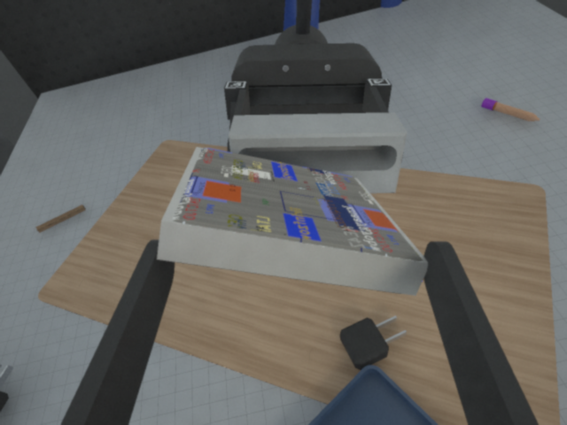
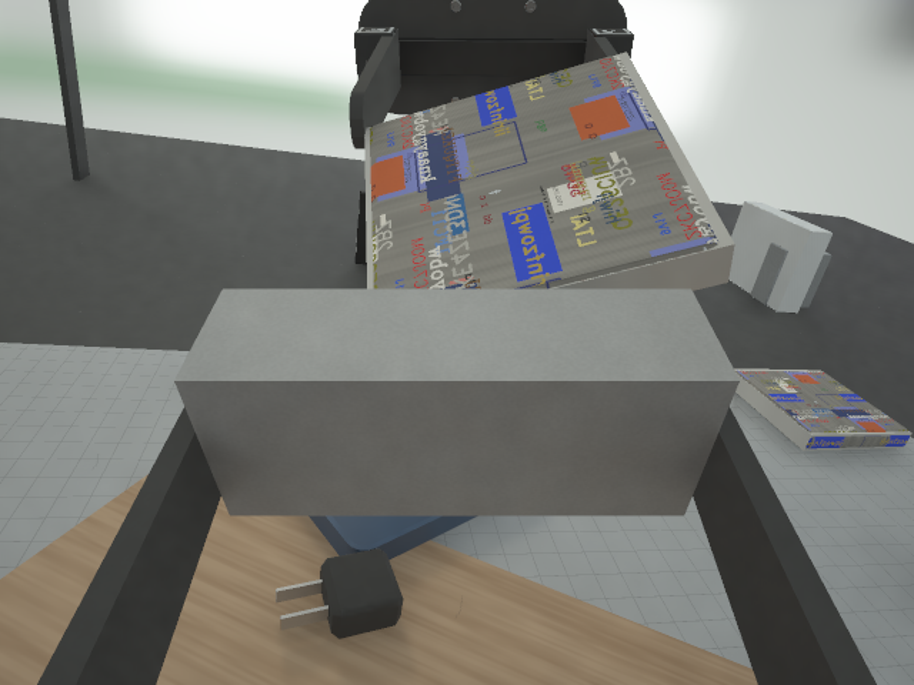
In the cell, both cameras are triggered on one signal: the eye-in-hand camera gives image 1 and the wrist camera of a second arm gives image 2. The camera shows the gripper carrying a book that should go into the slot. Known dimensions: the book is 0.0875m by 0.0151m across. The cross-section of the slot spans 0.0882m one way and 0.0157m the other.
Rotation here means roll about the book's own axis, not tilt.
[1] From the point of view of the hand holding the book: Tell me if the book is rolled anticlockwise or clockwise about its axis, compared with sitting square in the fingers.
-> clockwise
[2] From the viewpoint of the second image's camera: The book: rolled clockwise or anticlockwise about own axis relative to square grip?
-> anticlockwise
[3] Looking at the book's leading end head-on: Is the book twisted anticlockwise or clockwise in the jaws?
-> anticlockwise
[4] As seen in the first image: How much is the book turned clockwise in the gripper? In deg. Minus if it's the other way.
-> 14
